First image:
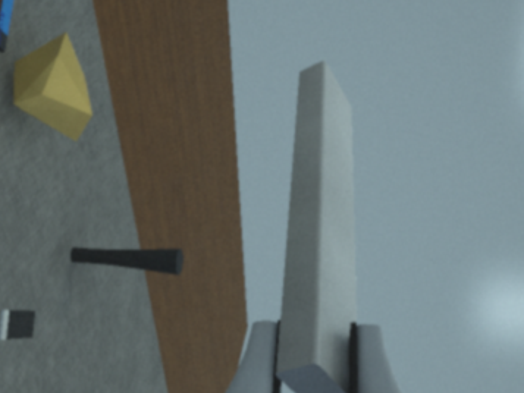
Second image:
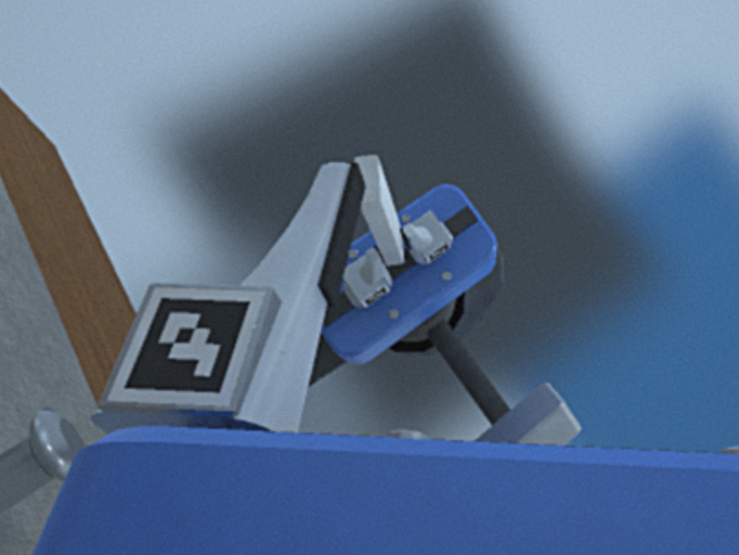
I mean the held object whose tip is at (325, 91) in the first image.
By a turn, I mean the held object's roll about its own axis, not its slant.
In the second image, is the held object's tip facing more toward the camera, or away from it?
Toward

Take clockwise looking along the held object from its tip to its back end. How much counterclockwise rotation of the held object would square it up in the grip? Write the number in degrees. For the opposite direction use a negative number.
29
